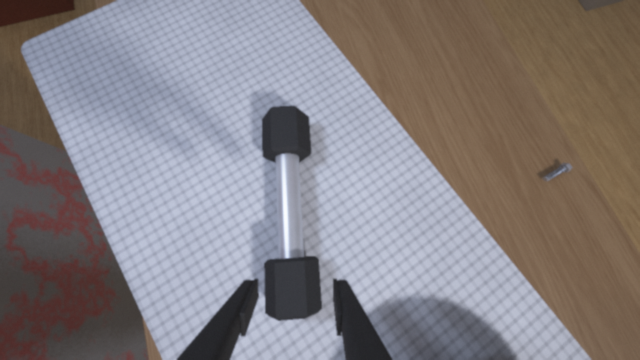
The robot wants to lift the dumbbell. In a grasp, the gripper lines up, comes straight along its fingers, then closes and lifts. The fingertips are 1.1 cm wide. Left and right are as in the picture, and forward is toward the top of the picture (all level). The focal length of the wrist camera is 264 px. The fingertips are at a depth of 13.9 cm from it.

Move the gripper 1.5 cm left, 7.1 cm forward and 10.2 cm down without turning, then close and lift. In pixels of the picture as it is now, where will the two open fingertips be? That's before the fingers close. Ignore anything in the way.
(269, 195) and (309, 195)

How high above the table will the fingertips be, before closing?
3.1 cm

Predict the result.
It slips out of the fingers as they lift.
